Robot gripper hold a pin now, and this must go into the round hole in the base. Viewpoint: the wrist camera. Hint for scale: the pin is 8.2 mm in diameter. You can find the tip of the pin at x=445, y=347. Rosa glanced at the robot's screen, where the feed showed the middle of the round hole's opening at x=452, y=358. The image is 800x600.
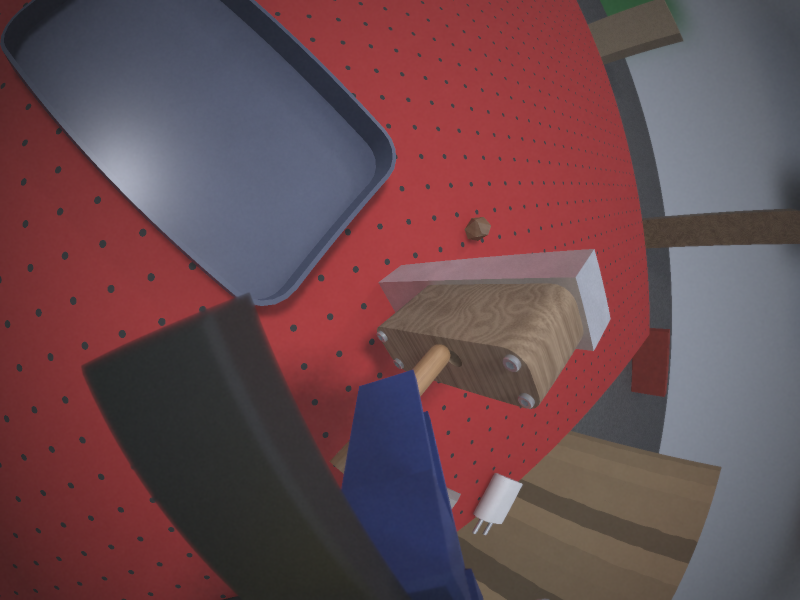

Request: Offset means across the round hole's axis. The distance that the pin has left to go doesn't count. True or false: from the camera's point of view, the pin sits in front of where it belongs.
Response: True
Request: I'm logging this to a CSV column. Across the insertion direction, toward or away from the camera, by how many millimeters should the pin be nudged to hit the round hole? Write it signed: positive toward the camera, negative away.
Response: -2.1
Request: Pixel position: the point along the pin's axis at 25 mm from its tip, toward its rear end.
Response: x=402, y=399
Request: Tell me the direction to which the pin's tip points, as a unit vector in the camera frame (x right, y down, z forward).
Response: [0.62, -0.63, 0.46]
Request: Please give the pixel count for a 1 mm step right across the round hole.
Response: 2.7
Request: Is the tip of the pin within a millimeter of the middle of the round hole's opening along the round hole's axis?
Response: yes
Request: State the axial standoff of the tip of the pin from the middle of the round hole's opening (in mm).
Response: 0.2
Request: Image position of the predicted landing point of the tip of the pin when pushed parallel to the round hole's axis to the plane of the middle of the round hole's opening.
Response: x=445, y=347
